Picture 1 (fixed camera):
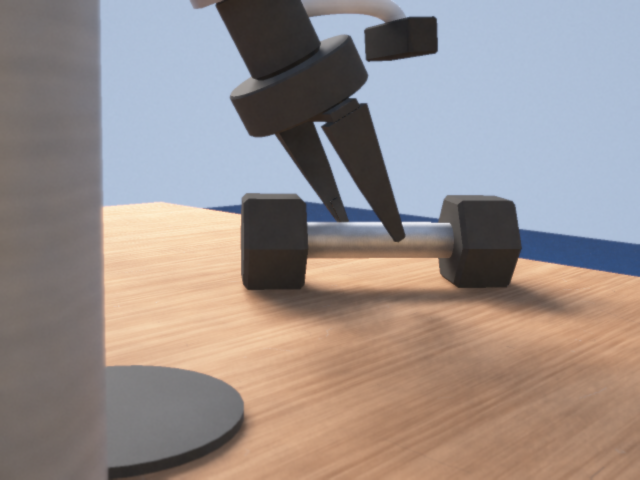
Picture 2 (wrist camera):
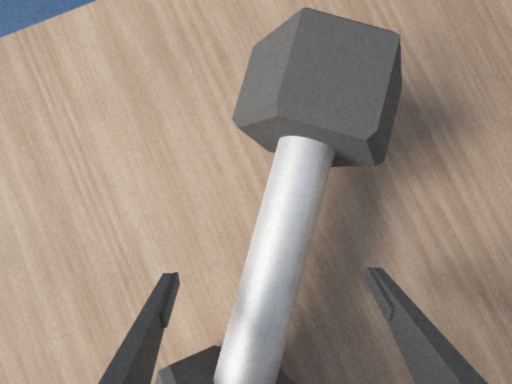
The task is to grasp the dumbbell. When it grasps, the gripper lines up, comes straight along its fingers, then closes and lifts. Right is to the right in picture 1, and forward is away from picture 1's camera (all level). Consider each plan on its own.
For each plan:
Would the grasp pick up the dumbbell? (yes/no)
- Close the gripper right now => no
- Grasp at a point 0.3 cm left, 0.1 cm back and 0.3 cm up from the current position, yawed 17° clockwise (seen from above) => no
